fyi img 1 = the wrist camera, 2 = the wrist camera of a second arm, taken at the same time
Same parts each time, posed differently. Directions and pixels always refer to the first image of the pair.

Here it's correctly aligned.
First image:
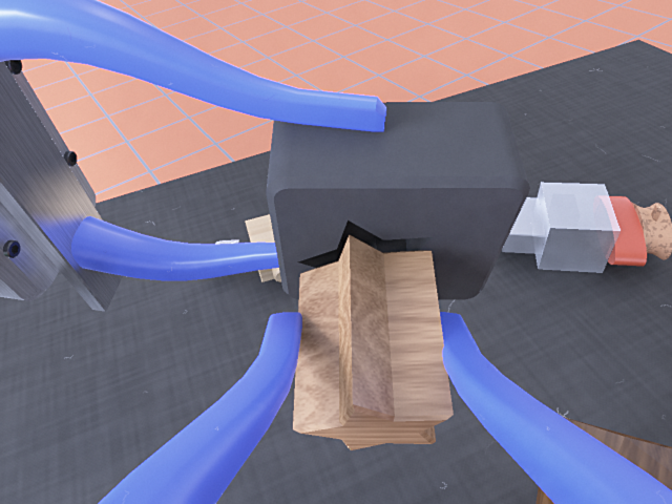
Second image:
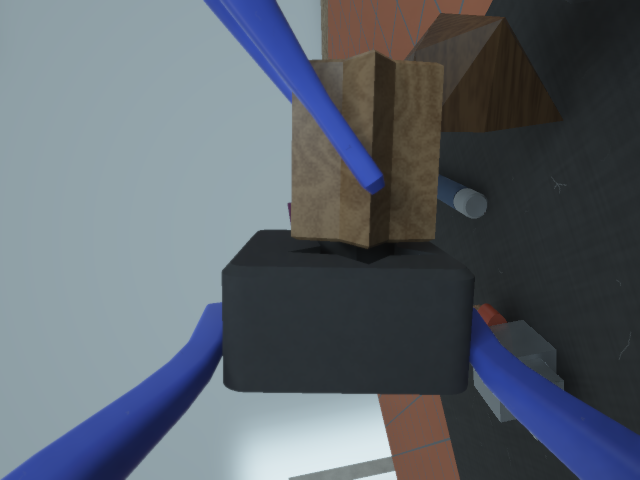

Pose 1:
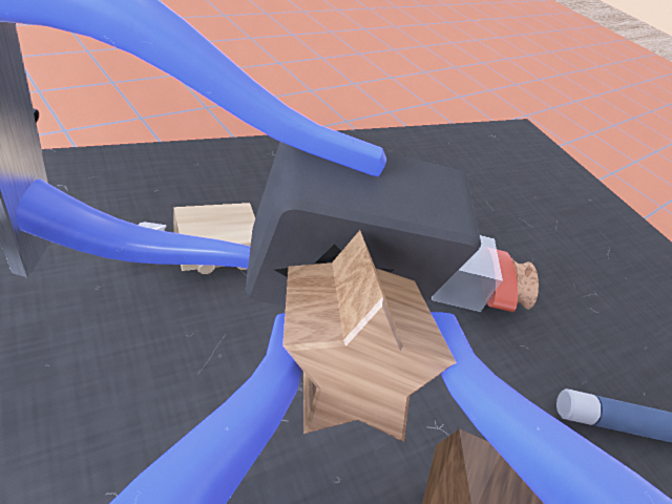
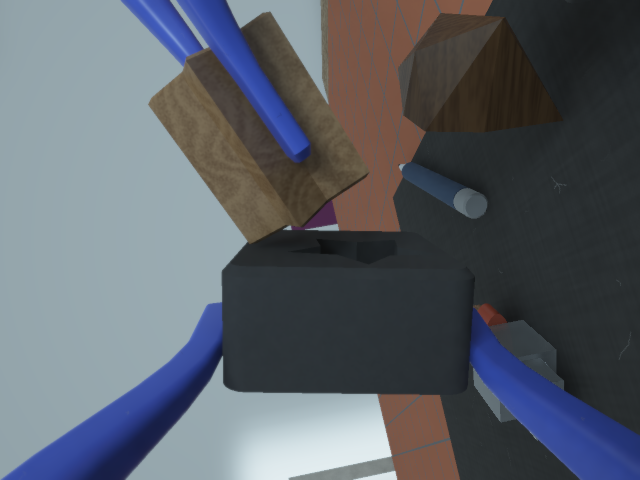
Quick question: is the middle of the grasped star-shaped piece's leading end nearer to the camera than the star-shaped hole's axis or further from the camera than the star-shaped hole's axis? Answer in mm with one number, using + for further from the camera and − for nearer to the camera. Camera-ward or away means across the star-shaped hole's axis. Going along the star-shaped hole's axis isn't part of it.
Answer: -10

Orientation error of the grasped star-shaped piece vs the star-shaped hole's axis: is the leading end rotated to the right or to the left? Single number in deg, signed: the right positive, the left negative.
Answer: -4

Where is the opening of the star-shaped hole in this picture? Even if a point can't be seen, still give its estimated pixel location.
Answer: (334, 280)

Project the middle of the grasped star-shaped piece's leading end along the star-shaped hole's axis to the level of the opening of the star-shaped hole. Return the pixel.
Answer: (348, 258)

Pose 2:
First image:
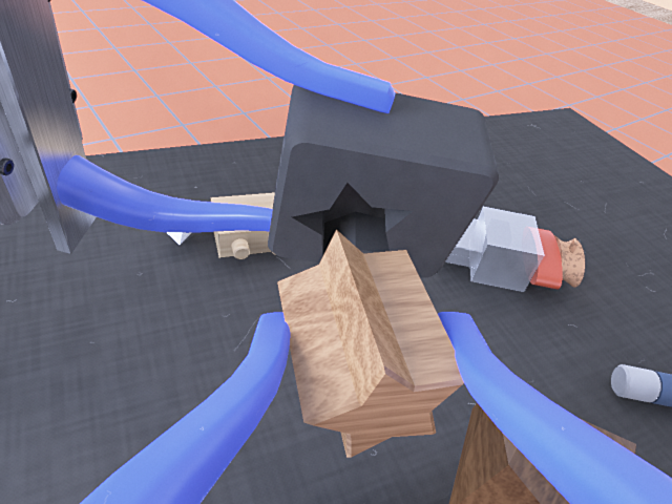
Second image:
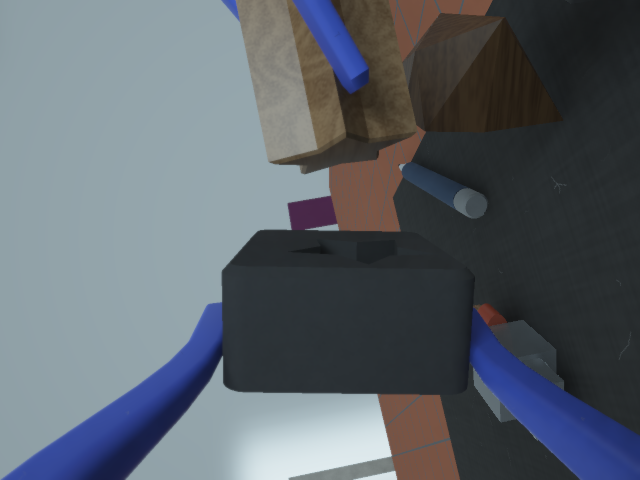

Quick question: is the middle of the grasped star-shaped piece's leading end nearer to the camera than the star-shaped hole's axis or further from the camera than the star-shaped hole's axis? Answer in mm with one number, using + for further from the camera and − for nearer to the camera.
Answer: -5

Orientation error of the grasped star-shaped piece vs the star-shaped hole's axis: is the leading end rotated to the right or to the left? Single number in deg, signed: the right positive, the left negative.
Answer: -14

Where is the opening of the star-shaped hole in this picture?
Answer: (352, 227)

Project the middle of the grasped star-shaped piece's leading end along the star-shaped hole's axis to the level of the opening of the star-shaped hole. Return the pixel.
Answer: (345, 214)

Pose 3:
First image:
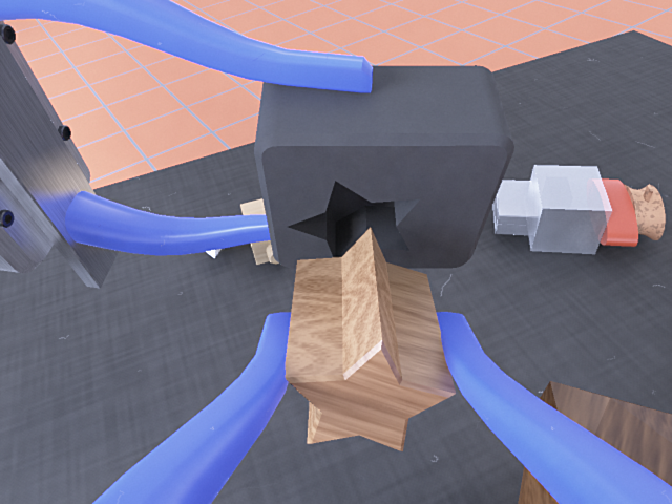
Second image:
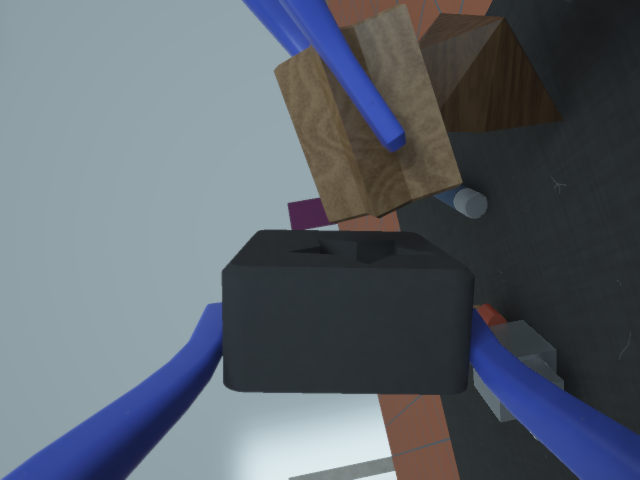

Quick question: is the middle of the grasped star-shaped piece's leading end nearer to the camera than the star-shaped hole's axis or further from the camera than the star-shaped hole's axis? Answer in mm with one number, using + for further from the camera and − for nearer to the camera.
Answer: 8

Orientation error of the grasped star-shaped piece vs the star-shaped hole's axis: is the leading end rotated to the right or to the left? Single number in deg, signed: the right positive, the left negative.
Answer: -1

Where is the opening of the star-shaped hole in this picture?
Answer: (357, 226)

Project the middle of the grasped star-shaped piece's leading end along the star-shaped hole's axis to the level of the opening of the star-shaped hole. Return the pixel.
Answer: (358, 246)

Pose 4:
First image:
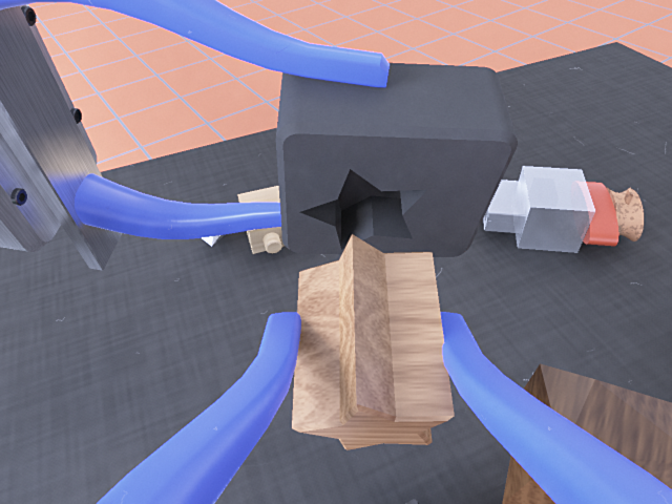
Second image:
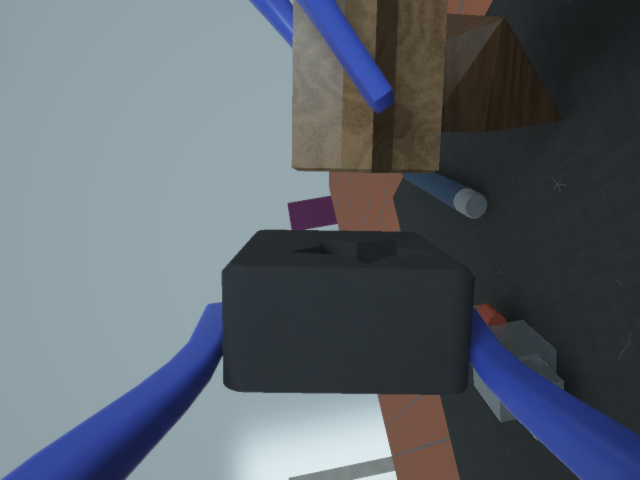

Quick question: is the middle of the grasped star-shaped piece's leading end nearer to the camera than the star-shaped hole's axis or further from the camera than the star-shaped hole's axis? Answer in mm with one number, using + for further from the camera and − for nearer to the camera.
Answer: 0

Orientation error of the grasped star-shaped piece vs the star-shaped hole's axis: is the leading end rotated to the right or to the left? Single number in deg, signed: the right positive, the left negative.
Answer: 0

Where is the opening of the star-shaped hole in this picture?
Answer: (365, 214)

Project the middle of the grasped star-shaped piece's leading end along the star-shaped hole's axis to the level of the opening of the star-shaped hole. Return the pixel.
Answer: (365, 214)
